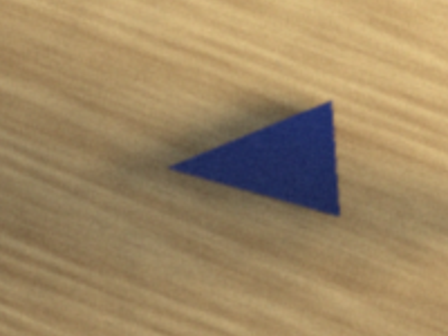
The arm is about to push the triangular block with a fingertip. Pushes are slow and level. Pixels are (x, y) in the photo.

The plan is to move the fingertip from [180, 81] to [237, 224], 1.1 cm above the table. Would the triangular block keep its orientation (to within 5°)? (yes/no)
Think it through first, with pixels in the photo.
In the photo, it goes mostly down.
The center of mass is at [279, 162].
The push's line passes left of the center of mass.
Pushing down, left of the center of mass, turns it counterclockwise.
Answer: no
